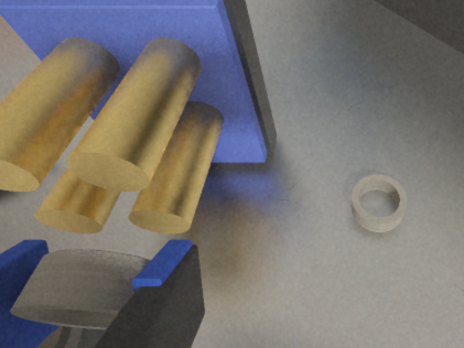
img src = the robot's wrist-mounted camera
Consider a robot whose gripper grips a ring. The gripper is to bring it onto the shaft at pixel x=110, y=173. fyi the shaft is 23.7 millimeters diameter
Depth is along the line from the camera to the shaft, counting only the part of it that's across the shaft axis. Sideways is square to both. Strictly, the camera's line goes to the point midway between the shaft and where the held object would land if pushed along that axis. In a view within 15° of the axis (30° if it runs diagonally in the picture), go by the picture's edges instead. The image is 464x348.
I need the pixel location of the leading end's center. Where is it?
(114, 269)
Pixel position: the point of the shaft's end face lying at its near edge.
(116, 157)
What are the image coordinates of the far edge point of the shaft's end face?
(104, 188)
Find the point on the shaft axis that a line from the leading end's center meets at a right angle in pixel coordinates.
(57, 266)
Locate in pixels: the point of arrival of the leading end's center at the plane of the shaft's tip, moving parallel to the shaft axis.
(155, 178)
